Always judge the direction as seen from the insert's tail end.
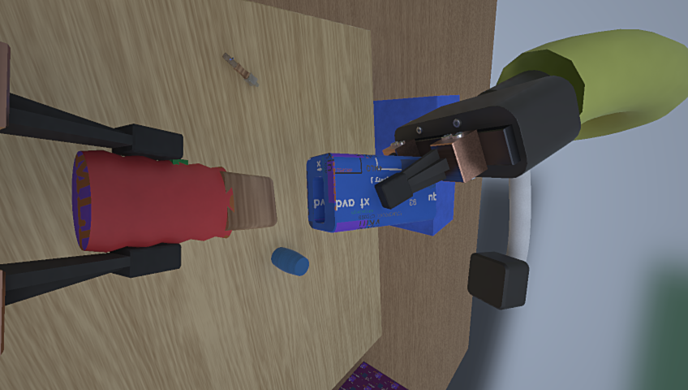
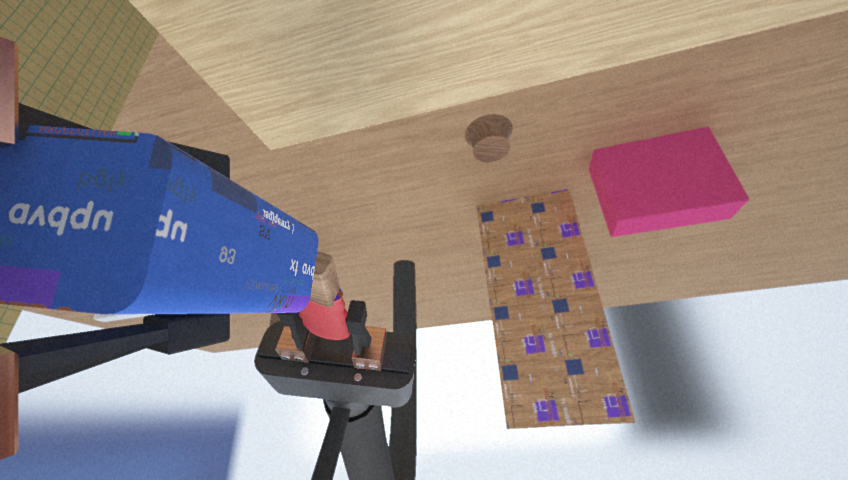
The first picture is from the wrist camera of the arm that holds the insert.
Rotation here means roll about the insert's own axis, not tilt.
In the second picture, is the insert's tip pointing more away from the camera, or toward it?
Toward
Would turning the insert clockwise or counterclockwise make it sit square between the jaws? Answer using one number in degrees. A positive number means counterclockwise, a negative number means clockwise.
-9
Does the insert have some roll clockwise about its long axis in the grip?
No
